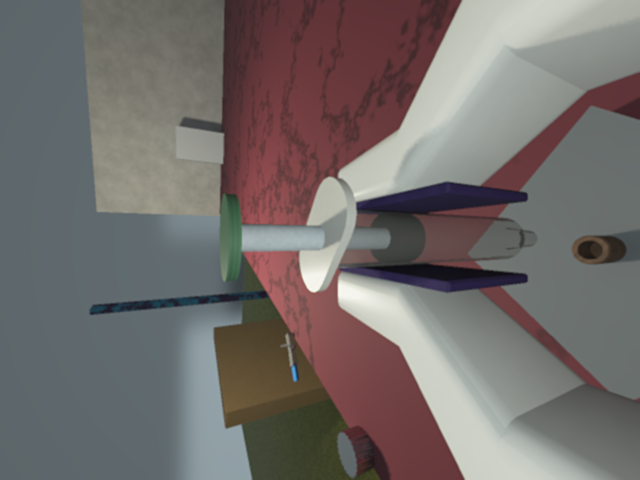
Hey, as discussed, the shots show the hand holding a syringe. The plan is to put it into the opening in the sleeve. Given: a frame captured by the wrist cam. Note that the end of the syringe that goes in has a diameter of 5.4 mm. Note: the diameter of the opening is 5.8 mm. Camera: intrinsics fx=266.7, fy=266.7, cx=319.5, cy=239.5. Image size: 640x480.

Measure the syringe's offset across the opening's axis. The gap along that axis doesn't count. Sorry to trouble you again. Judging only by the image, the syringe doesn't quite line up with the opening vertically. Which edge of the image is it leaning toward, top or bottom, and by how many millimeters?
Top, 3.4 mm
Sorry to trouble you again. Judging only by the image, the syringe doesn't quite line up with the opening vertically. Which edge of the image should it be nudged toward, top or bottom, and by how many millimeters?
Bottom, 3.4 mm
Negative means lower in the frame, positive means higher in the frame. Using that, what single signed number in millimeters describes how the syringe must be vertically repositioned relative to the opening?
-3.4 mm
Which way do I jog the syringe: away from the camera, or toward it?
toward
